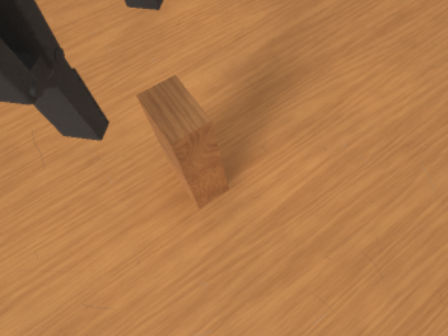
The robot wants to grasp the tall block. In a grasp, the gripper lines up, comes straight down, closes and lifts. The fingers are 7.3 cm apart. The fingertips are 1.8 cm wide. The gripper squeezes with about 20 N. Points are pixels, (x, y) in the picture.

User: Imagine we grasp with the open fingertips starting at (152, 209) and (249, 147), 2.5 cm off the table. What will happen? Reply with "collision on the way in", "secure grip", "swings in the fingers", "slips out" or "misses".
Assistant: secure grip
